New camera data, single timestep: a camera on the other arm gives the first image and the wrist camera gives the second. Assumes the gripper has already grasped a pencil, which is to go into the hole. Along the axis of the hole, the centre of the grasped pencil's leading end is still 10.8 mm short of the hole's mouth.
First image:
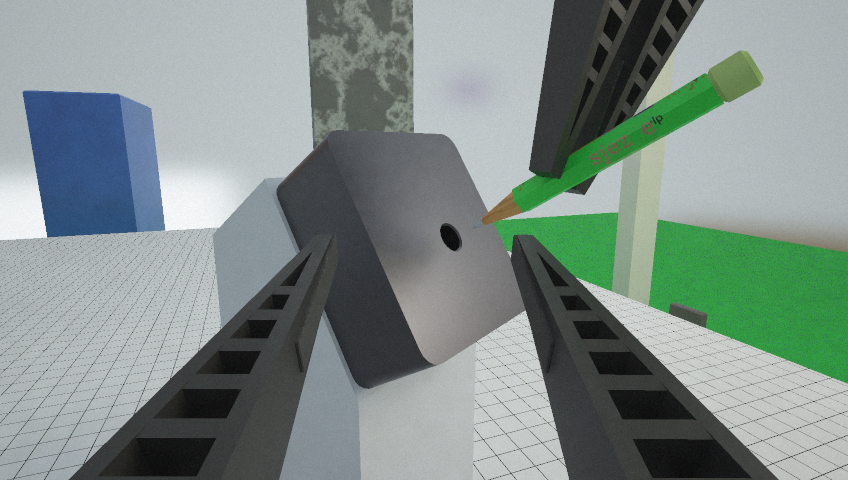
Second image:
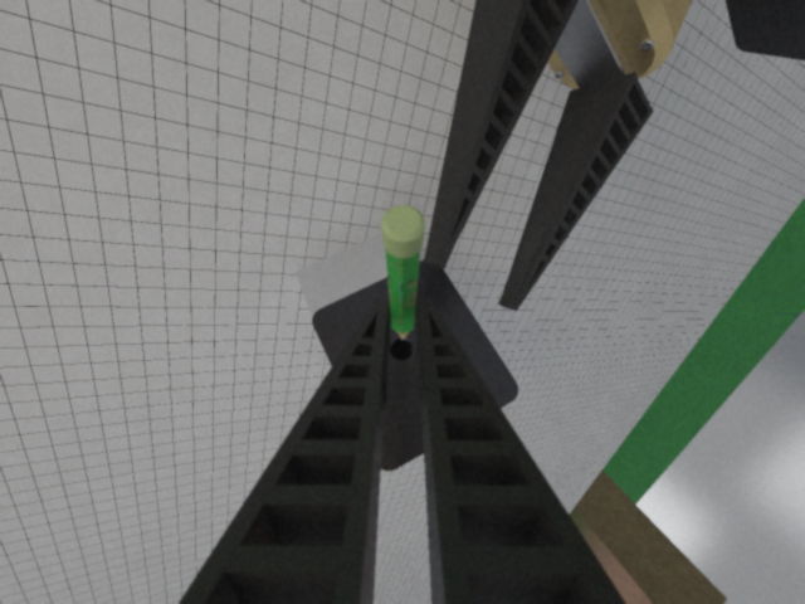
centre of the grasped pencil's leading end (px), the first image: (473, 227)
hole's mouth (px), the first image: (451, 237)
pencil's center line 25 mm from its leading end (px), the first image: (533, 192)
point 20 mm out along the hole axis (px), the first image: (494, 212)
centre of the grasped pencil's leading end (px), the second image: (402, 338)
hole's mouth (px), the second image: (401, 348)
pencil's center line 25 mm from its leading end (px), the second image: (403, 318)
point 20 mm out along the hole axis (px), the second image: (401, 336)
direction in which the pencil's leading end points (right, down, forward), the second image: [0.00, 0.38, 0.93]
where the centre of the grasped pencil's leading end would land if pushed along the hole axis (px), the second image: (402, 344)
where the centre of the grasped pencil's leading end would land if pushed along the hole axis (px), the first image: (450, 240)

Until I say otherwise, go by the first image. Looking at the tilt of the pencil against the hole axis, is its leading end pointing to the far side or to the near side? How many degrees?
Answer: 0 degrees
